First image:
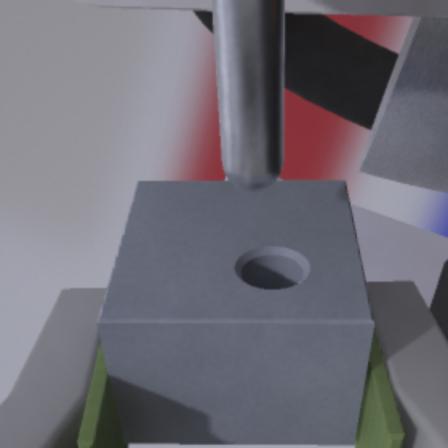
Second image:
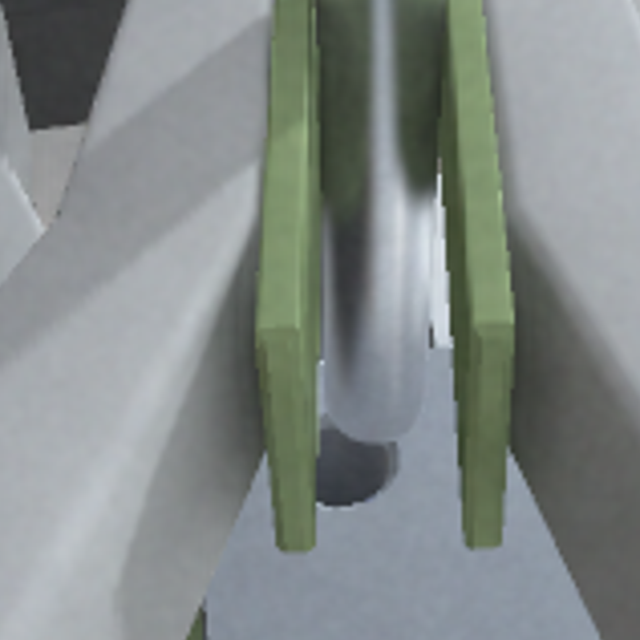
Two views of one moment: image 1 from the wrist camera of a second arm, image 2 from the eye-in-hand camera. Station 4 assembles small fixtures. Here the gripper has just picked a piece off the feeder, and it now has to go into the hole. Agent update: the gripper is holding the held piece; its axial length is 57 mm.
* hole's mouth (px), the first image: (272, 267)
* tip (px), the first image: (253, 188)
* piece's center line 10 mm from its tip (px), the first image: (251, 97)
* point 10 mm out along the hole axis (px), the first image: (274, 188)
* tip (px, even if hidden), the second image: (374, 424)
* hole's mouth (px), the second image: (338, 459)
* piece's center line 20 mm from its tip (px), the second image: (378, 206)
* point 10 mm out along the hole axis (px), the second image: (333, 365)
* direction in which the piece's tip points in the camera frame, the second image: [-0.01, 0.74, 0.67]
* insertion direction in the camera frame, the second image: [0.02, 0.75, 0.66]
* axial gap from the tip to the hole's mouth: 0.0079 m
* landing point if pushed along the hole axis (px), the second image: (376, 498)
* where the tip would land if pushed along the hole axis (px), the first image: (253, 248)
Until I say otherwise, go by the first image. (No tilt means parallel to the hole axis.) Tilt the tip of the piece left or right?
Left
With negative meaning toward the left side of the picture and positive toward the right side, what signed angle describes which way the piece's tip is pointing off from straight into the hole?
+1.5°
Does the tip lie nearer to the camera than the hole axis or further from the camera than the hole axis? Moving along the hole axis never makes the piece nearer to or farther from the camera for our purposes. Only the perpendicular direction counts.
further
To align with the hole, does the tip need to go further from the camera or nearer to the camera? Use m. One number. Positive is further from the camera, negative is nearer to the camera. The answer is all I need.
-0.0039
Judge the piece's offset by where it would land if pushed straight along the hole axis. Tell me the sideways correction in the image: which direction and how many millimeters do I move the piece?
Right, 2.2 mm
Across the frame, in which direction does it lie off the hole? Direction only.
left
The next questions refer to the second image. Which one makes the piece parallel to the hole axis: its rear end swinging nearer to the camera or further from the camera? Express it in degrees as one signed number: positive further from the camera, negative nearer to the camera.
+1.2
